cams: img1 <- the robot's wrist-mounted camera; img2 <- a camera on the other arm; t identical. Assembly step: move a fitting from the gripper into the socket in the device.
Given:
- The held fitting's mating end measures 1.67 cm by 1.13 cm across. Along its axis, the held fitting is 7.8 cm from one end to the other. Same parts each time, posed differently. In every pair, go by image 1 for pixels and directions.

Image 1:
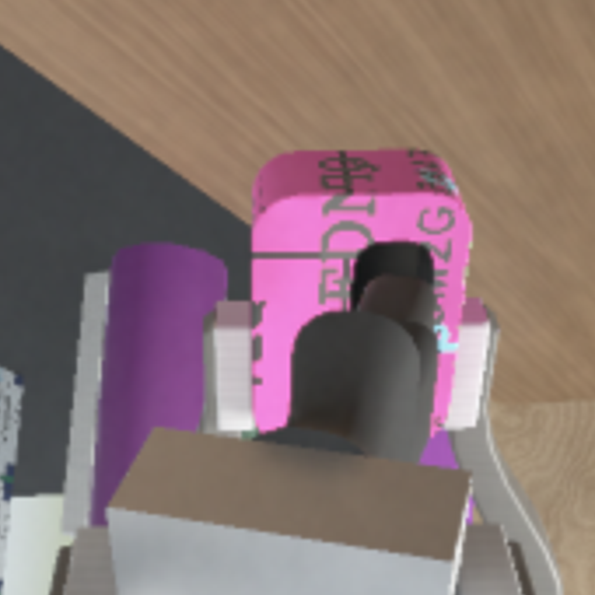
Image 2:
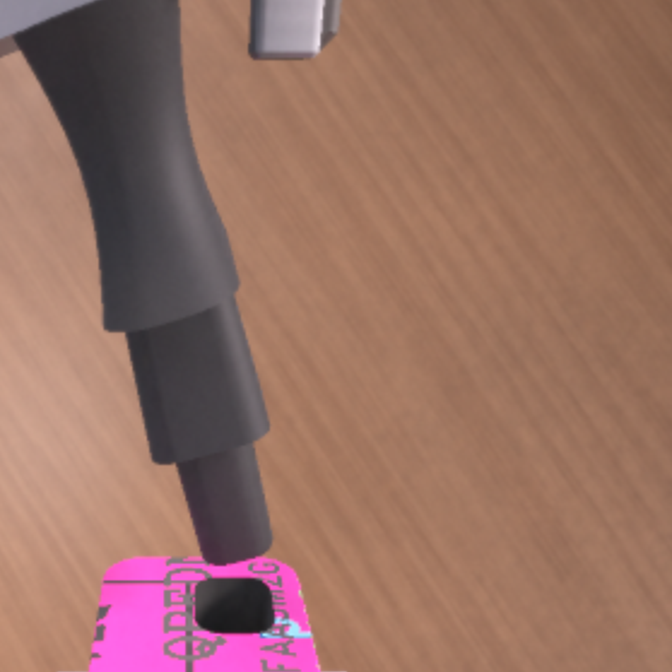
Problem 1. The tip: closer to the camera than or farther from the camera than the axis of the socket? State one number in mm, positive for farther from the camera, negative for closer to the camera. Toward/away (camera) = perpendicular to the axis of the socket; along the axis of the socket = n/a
-0.9

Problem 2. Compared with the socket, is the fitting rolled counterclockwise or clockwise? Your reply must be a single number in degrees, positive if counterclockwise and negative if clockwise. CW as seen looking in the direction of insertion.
0.0

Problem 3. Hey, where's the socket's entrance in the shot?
(391,296)

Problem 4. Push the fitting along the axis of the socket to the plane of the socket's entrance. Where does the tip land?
(391,290)

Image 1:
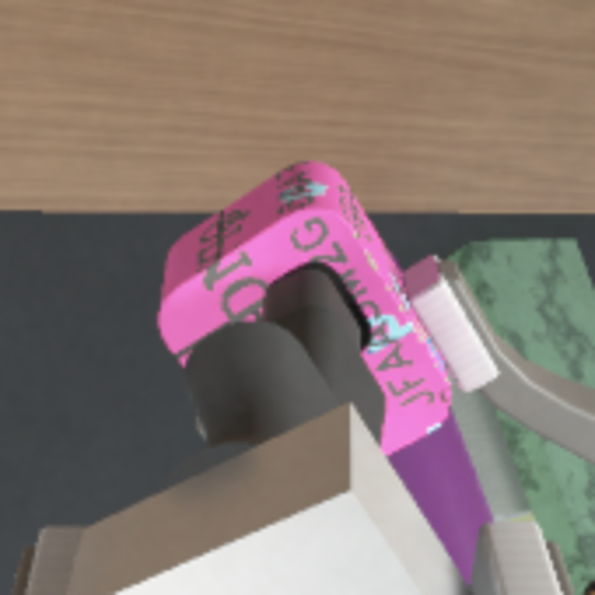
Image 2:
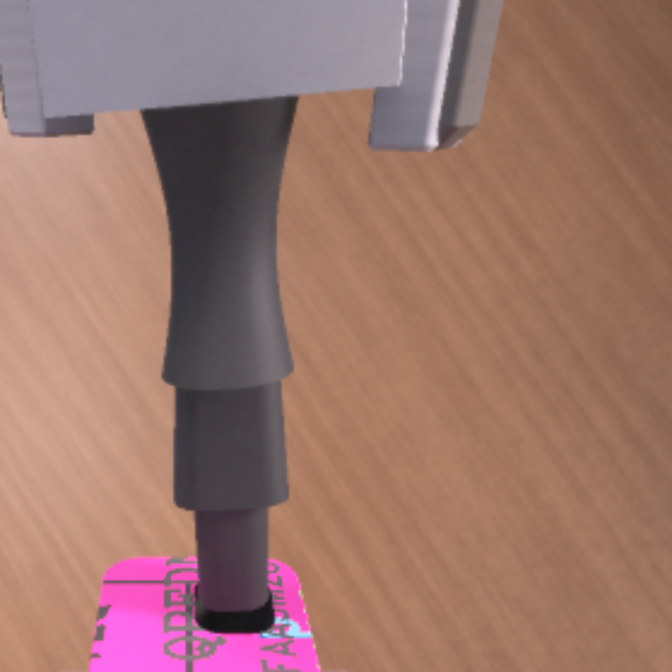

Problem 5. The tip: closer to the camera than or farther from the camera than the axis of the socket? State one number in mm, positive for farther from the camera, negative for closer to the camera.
-1.5

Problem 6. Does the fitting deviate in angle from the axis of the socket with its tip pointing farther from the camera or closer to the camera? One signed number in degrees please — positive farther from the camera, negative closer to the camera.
-1.9

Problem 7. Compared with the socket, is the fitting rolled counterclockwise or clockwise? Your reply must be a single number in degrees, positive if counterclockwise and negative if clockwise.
-2.0

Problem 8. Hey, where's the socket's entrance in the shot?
(317,318)

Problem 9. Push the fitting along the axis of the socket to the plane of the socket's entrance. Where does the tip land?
(312,310)

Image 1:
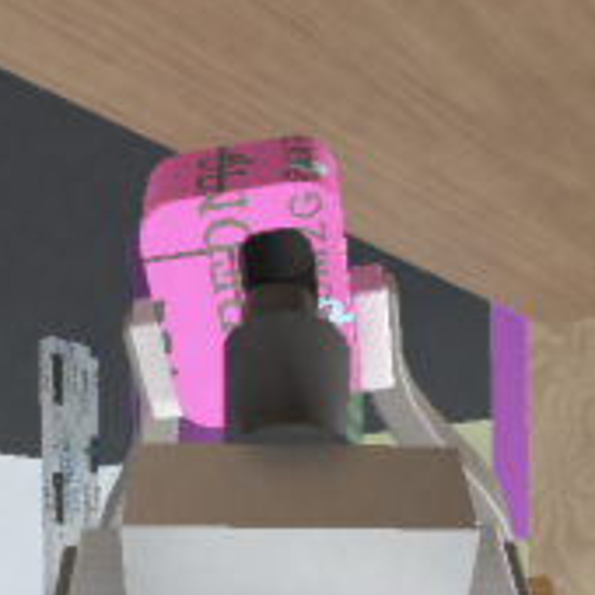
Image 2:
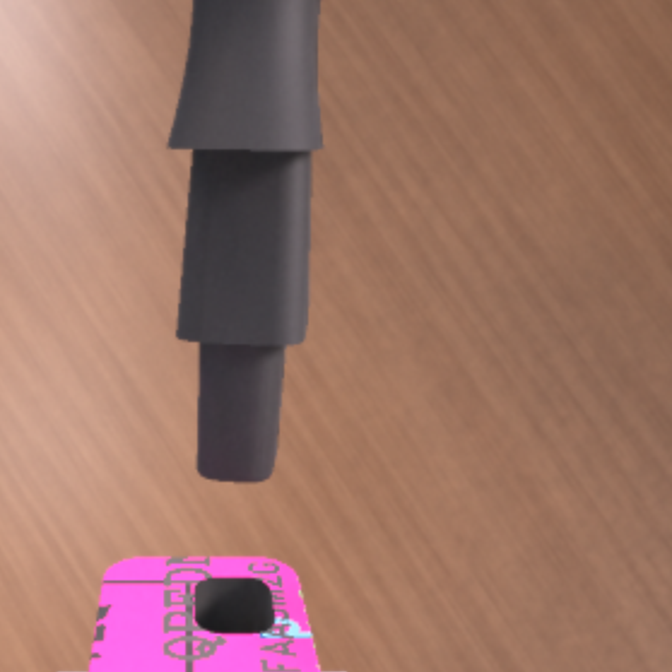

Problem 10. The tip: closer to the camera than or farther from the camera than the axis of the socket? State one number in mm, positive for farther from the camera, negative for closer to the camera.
-2.9

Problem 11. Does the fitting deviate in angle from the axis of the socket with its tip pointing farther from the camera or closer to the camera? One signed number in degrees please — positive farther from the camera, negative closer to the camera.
2.5

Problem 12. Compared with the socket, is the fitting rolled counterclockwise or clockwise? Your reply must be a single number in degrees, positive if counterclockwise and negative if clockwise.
-9.7

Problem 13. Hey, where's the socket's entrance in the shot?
(278,279)

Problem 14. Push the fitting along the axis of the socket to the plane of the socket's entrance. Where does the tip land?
(275,264)
